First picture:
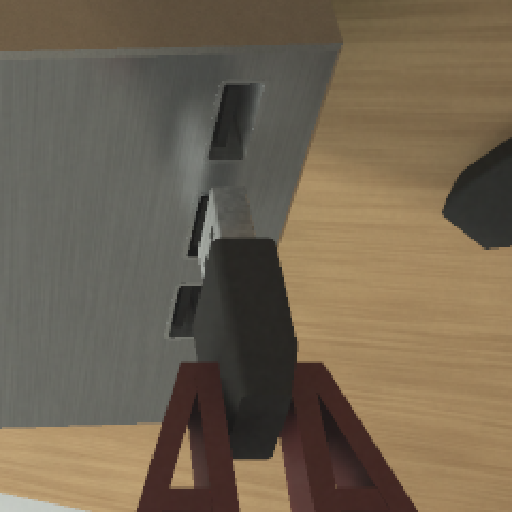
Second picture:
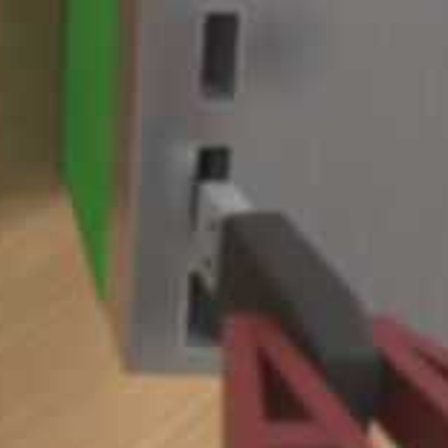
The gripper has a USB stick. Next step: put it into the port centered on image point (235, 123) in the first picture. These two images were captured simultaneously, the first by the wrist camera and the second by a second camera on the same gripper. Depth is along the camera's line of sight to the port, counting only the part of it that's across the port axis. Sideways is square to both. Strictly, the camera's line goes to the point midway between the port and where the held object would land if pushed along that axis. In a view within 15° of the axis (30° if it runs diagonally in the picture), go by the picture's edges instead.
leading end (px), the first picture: [221, 219]
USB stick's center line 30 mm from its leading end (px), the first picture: [251, 394]
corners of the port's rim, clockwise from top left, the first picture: [224, 84], [265, 83], [245, 159], [207, 160]
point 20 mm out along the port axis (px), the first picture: [263, 243]
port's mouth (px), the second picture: [203, 309]
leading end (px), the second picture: [212, 222]
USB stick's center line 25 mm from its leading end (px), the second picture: [294, 343]
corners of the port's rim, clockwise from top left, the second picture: [188, 269], [223, 270], [217, 349], [183, 348]
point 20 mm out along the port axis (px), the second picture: [252, 403]
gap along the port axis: 2.6 mm
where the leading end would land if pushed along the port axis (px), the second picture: [206, 214]
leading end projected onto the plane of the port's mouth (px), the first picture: [217, 205]

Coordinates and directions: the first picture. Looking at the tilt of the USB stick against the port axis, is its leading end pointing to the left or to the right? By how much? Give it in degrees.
right, 1 degree

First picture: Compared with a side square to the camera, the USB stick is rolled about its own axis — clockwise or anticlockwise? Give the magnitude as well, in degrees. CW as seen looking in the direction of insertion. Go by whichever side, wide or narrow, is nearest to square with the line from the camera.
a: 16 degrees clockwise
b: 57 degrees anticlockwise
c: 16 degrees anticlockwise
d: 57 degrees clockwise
a

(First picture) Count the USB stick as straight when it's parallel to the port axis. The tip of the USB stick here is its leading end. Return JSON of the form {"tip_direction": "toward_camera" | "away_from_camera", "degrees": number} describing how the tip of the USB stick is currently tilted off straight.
{"tip_direction": "away_from_camera", "degrees": 5}

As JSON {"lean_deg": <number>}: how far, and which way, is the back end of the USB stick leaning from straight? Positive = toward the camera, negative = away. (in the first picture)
{"lean_deg": 5}

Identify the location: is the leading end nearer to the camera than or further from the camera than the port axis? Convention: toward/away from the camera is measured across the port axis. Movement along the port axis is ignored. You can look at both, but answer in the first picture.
further

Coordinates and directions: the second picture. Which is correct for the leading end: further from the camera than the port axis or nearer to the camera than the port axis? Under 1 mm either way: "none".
nearer
